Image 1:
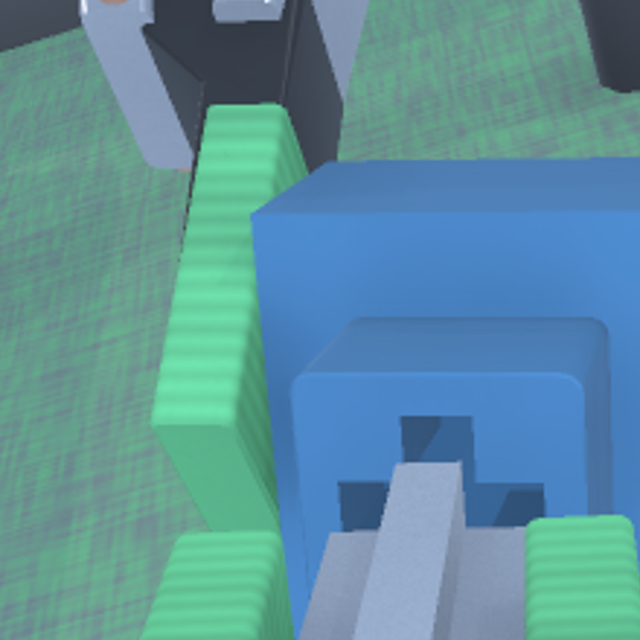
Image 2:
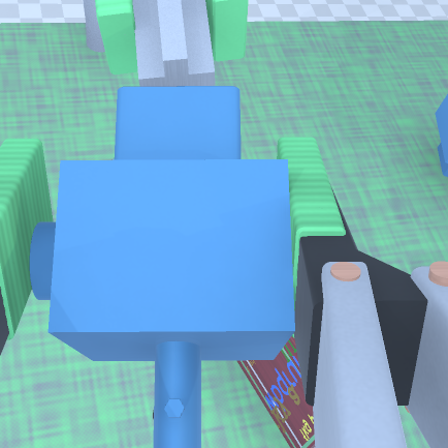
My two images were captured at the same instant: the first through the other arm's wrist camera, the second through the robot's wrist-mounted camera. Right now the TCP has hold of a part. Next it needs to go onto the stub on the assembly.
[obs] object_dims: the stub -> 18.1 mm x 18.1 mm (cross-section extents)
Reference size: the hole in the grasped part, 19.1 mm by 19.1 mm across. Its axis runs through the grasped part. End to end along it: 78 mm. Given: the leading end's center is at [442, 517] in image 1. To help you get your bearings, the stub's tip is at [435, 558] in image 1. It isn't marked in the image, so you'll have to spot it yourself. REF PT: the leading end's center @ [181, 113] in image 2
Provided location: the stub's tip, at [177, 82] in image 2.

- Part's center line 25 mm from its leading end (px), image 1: [486, 438]
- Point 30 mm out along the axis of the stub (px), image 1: [458, 432]
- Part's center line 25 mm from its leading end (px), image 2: [179, 215]
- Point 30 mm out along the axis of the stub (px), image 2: [189, 195]
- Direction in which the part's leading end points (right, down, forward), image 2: [-0.01, -0.95, 0.32]
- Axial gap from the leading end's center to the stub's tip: 8.7 mm
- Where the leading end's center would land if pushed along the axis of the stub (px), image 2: [177, 82]
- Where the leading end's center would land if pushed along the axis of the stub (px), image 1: [435, 557]

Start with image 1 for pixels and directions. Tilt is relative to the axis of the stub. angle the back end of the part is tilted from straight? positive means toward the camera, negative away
-4°

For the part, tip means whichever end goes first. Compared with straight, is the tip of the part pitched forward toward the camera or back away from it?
The tip is pitched forward toward the camera.

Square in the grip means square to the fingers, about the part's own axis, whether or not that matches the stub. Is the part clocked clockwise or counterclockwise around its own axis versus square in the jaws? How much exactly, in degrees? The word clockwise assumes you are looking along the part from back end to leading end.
0°

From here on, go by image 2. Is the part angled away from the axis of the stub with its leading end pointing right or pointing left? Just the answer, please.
Right
